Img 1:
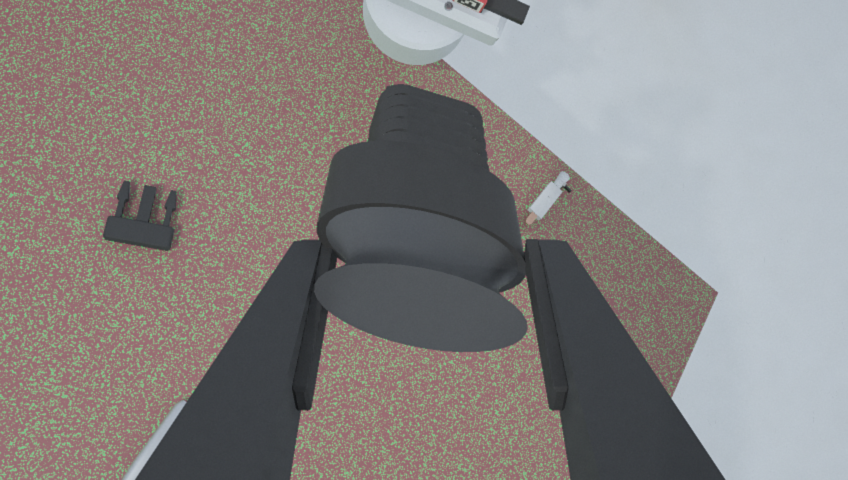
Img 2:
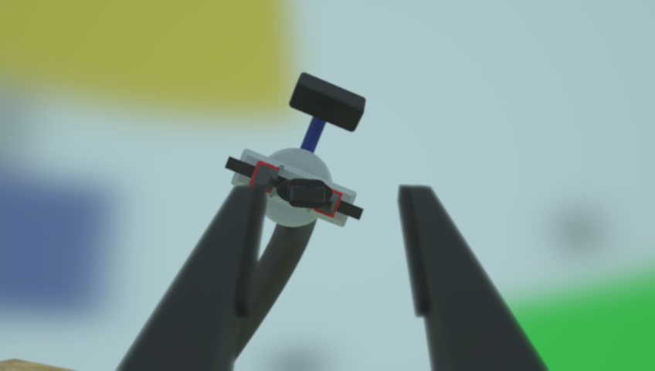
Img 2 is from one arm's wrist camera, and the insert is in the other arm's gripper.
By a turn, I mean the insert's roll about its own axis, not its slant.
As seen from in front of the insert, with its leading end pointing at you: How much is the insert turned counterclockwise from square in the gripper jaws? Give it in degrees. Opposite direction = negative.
18

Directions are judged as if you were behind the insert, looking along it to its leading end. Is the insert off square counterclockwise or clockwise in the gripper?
Clockwise

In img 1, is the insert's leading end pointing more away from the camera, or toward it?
Away

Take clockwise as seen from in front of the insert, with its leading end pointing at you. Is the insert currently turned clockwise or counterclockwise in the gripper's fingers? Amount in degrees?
18° counterclockwise

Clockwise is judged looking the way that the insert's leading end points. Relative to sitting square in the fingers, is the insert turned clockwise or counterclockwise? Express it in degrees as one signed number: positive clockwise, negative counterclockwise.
18
